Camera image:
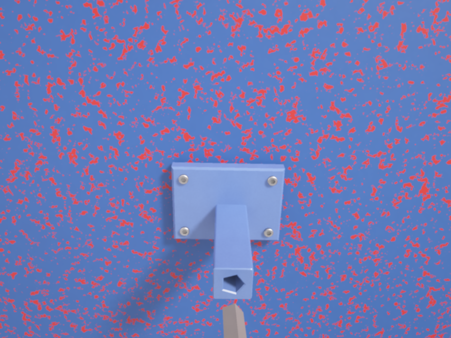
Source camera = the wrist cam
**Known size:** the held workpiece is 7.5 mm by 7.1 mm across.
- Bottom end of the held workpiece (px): (231, 312)
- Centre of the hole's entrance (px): (232, 284)
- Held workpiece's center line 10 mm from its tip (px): (233, 331)
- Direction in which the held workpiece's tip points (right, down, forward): [-0.04, -0.27, 0.96]
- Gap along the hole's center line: 9.7 mm

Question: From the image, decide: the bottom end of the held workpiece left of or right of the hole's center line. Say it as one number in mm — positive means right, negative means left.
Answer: -0.6

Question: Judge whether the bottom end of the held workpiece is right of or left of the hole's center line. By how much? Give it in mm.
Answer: Left, 0.6 mm

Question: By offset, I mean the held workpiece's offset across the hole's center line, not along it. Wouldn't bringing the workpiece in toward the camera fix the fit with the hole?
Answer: Yes

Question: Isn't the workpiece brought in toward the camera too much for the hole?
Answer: No

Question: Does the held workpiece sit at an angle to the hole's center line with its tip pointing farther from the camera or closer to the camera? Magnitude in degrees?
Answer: Farther, 7°

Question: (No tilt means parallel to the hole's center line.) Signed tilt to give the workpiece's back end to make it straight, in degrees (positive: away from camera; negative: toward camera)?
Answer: +7°
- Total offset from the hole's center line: 4.0 mm
